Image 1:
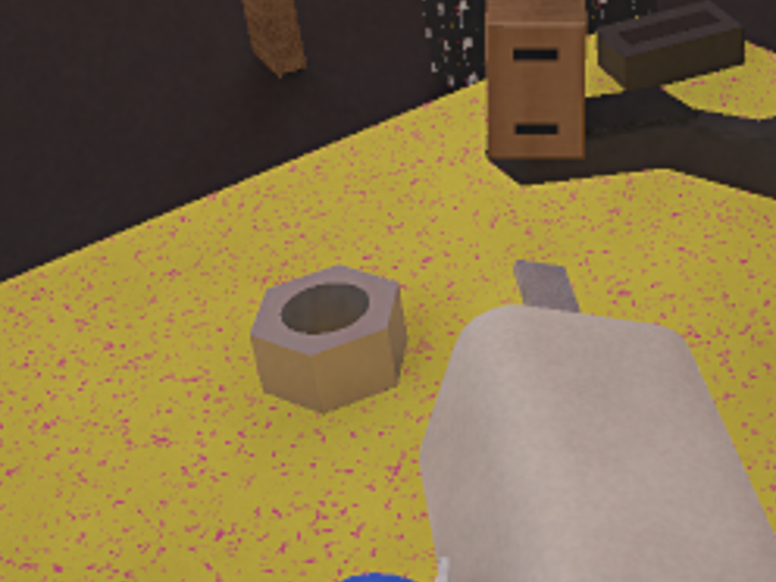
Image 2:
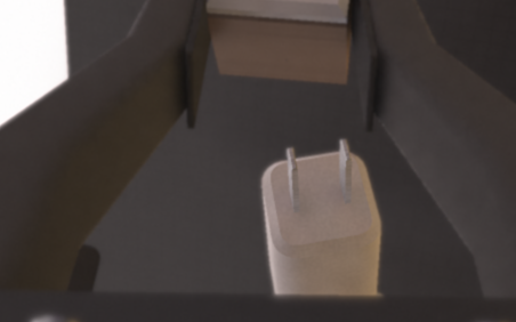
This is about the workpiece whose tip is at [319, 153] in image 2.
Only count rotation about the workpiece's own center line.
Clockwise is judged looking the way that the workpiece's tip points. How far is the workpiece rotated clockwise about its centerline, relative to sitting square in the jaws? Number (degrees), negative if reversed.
21.1
